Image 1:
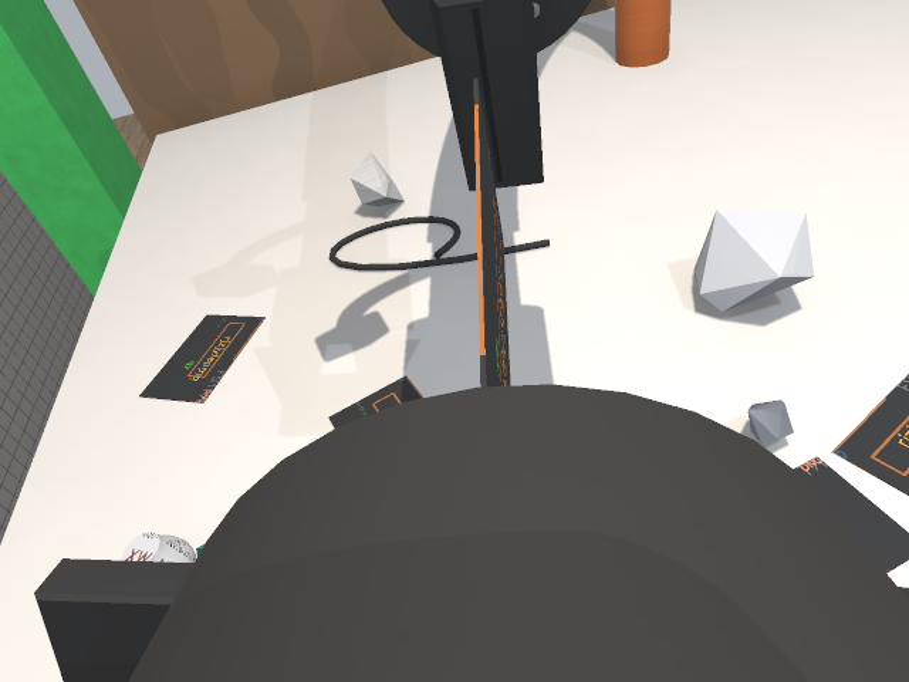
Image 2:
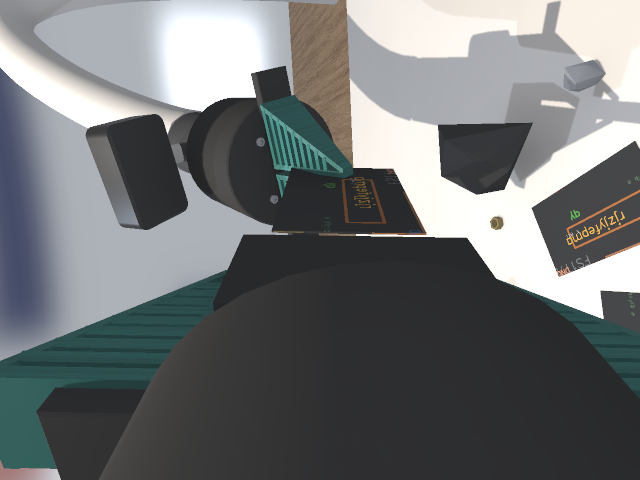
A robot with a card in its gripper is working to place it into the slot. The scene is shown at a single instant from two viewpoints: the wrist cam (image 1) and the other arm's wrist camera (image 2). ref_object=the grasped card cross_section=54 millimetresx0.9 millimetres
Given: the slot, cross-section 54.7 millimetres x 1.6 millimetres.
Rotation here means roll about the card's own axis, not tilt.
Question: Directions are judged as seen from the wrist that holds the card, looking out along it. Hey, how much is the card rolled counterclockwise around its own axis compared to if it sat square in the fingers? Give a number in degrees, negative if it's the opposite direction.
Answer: 10
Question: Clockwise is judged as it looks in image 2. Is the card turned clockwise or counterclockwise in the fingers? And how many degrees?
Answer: clockwise, 10°
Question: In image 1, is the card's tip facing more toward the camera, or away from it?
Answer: away
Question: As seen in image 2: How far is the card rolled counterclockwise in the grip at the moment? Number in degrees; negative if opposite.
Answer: -10
